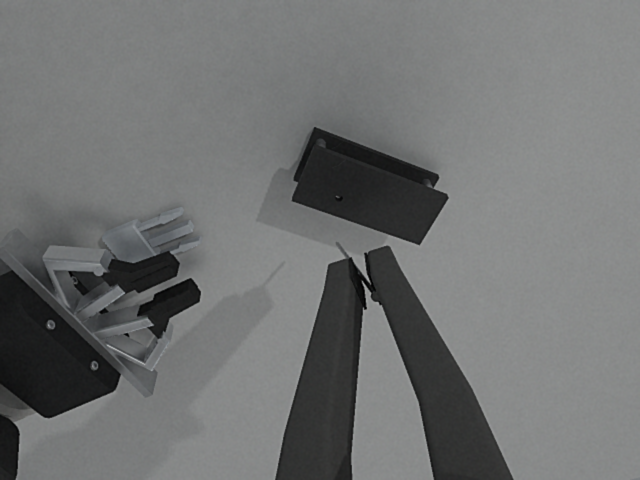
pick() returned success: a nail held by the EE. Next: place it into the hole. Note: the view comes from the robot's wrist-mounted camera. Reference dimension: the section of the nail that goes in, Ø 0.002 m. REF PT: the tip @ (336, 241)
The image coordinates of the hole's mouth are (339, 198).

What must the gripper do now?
Swing the nail's tail end 13° to the left and 13° further from the camera, pivoting on its tip. Move the nail 3 mm to the right and 20 mm nearer to the camera. Then guide it straight in.
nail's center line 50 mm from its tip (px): (365, 281)
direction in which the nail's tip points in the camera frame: [-0.22, -0.33, 0.92]
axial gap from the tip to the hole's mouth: 8 mm
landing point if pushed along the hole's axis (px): (335, 233)
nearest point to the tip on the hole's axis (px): (339, 206)
